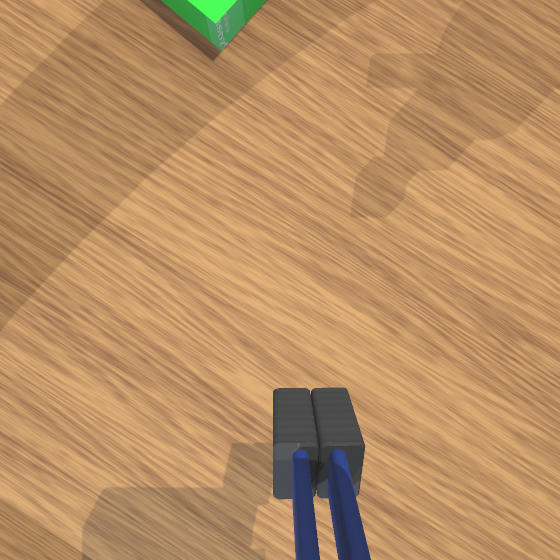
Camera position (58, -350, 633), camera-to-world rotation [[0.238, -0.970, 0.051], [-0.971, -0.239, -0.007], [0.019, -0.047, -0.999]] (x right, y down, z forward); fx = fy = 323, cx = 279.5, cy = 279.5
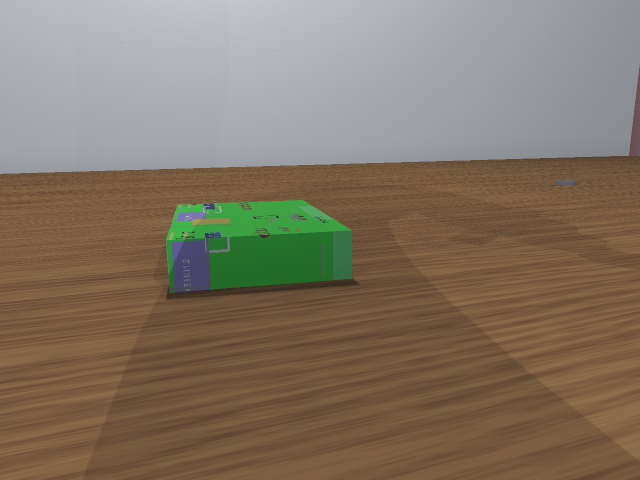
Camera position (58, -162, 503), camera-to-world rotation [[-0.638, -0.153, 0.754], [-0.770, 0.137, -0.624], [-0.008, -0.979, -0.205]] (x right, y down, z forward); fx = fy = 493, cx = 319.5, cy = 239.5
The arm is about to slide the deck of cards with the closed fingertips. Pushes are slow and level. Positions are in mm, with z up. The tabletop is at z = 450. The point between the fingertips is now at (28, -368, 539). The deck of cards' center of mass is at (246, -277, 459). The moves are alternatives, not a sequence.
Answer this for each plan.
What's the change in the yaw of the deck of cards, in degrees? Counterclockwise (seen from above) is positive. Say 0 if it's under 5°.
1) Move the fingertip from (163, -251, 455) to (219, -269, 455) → 0
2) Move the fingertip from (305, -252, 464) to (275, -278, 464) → -27
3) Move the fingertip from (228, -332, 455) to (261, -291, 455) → 31
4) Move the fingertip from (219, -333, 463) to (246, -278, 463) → 0
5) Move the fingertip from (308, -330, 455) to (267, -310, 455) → -15
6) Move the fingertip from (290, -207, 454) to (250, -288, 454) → -17
